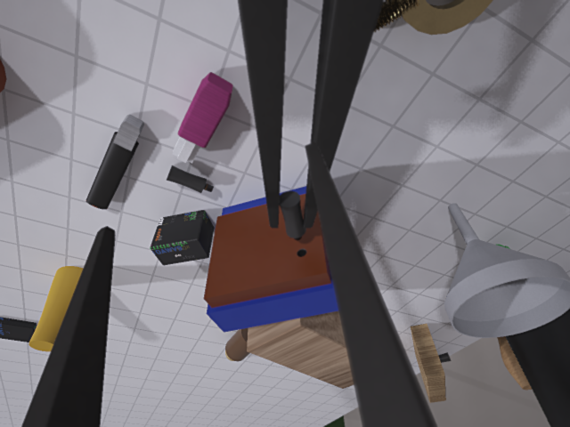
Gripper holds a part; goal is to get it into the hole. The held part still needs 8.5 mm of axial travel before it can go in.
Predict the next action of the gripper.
Tilt the part's tail end 7° left and 7° farther from the camera, pivoting on its tip. Shift the part 1 mm left and 3 mm closer to the camera. Then guide it straight in.
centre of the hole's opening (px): [301, 252]
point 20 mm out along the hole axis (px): [289, 226]
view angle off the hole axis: 41°
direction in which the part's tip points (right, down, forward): [0.16, 0.65, 0.74]
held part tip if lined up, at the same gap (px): [296, 242]
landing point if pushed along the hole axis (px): [302, 247]
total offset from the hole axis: 3 mm
